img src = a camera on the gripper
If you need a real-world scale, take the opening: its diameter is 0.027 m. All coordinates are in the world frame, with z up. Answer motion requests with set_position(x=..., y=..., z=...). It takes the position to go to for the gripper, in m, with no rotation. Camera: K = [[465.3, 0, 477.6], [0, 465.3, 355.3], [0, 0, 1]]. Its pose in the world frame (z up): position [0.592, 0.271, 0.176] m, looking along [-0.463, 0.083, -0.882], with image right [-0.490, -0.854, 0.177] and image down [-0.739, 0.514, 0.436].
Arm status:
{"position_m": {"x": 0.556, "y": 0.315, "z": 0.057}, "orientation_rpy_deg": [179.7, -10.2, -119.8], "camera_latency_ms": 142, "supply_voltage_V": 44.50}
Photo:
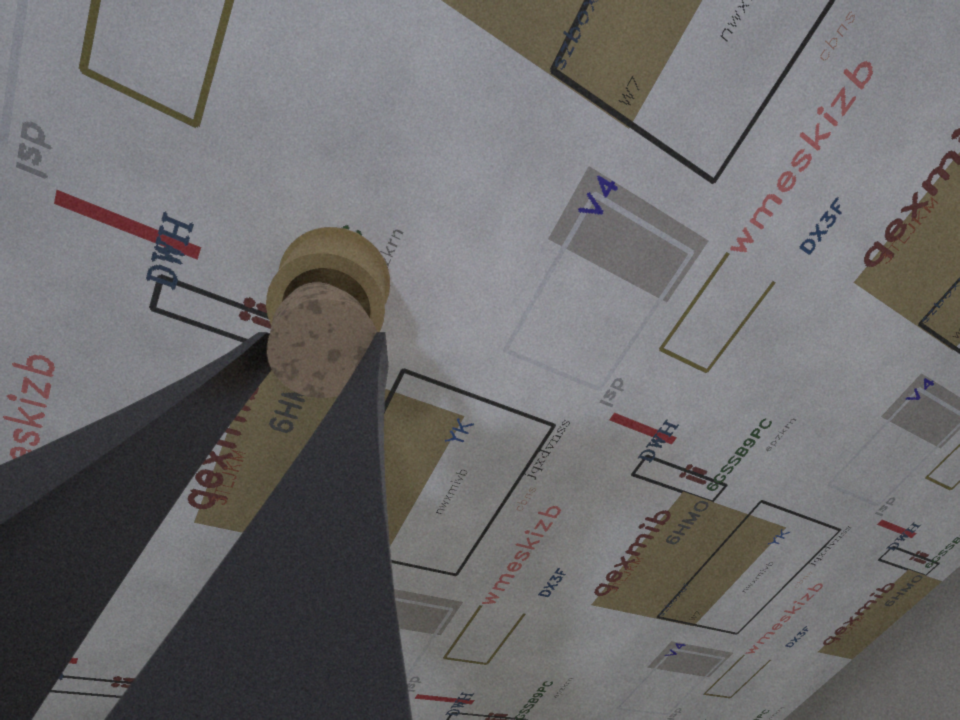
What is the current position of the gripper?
{"x": 0.556, "y": 0.315, "z": 0.057}
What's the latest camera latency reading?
142 ms
